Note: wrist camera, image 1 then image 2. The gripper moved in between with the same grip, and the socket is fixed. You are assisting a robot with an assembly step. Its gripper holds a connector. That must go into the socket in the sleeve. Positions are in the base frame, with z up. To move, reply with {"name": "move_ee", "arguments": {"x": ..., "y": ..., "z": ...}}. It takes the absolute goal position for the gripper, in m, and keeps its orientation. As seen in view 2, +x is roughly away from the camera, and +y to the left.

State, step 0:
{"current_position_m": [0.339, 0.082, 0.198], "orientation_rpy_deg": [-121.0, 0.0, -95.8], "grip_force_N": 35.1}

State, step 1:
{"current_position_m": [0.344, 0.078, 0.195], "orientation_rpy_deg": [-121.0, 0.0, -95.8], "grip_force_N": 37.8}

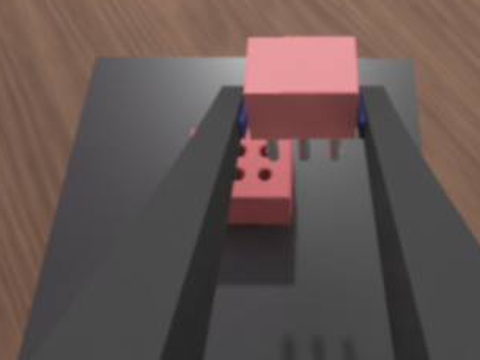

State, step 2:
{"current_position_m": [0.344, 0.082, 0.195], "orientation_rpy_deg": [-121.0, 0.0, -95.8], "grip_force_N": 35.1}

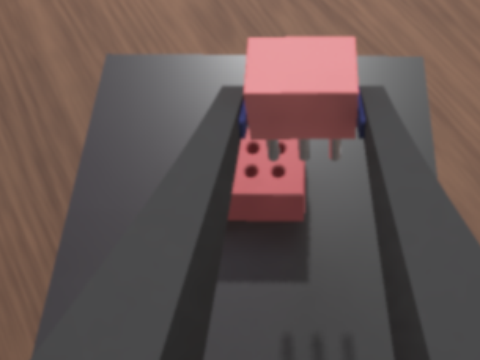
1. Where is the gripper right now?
[0.344, 0.082, 0.195]
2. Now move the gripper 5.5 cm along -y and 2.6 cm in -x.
{"name": "move_ee", "arguments": {"x": 0.318, "y": 0.027, "z": 0.195}}
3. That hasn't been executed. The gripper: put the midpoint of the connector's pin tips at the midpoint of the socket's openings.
{"name": "move_ee", "arguments": {"x": 0.353, "y": 0.097, "z": 0.174}}
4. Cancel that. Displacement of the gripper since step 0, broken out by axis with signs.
[0.005, 0.000, -0.003]
